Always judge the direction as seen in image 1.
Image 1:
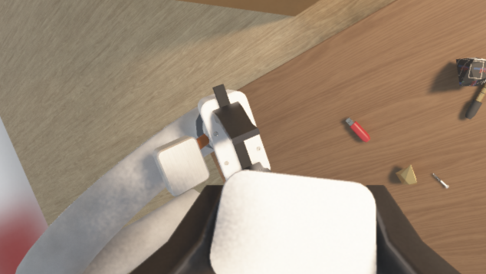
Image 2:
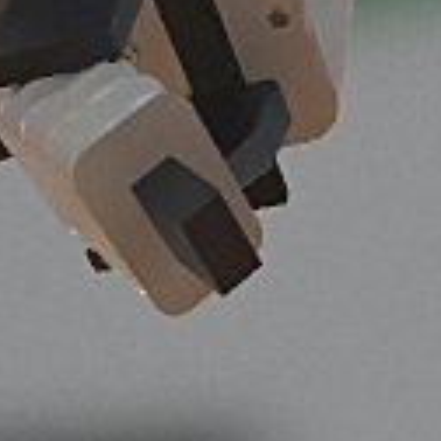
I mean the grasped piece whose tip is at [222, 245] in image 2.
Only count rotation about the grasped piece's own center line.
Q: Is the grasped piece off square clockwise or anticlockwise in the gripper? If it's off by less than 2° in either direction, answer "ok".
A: Clockwise
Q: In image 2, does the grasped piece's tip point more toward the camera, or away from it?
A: Toward
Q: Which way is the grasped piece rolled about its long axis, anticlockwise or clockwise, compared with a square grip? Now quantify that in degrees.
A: 6.2° clockwise
